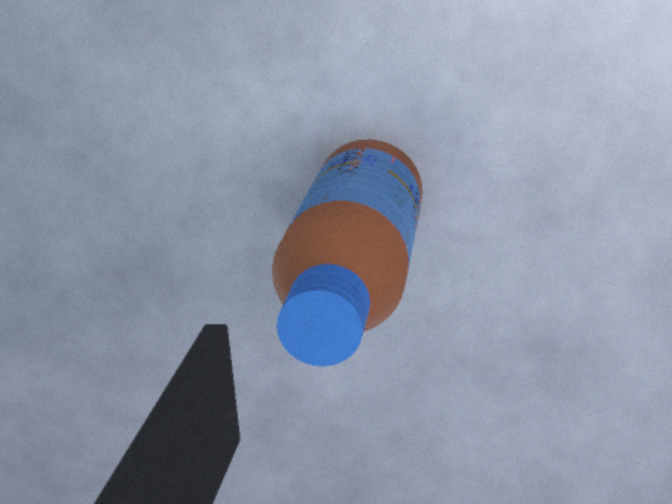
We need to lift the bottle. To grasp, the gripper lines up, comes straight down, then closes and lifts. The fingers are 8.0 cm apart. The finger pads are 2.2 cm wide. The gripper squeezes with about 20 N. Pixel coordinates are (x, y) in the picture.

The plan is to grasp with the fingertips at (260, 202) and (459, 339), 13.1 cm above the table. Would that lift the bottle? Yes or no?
No
